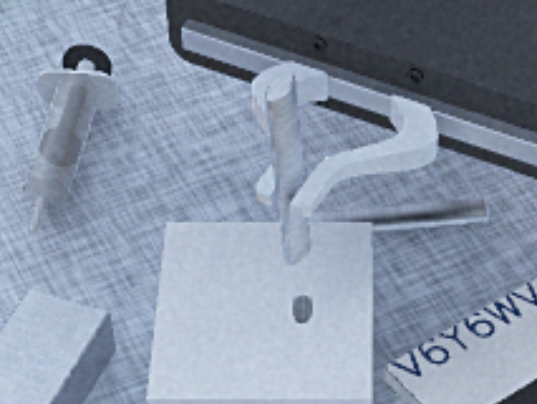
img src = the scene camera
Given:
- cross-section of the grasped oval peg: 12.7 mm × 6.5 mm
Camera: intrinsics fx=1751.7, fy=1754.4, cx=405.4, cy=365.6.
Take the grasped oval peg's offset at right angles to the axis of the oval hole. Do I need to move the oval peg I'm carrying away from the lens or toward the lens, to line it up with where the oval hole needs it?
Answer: I need to move it away from the lens.

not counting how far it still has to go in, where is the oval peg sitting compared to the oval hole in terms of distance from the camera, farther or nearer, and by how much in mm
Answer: nearer, 2.9 mm

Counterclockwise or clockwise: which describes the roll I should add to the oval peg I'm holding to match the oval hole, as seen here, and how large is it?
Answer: Counterclockwise, 32°.

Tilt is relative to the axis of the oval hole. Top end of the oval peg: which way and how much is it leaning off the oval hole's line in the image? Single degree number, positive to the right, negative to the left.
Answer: -2°

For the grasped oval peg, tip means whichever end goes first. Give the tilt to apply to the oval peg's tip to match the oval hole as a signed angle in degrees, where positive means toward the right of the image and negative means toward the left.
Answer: -2°
